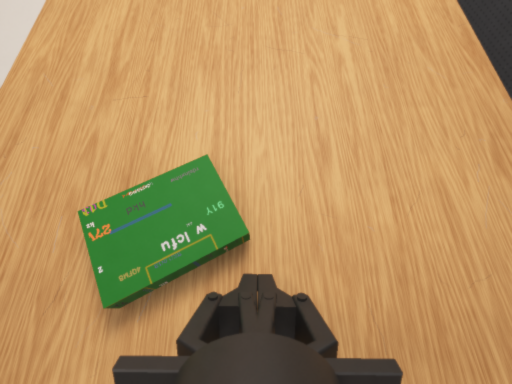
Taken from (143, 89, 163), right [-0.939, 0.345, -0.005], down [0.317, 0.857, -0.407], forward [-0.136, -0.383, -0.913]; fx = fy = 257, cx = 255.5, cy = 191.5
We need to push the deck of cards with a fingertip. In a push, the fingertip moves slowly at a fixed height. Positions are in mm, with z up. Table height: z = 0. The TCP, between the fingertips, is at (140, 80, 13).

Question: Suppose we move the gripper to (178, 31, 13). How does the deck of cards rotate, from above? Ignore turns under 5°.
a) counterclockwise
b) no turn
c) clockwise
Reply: b

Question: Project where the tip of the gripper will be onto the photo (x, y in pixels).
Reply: (169, 230)

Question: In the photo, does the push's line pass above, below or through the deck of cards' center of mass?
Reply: Through it

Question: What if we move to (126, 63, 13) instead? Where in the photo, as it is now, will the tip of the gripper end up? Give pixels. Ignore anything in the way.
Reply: (268, 250)

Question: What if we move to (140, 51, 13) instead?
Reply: (240, 239)

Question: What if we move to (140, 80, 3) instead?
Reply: (257, 289)

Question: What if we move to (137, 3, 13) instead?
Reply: (220, 170)

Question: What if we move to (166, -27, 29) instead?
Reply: (161, 133)
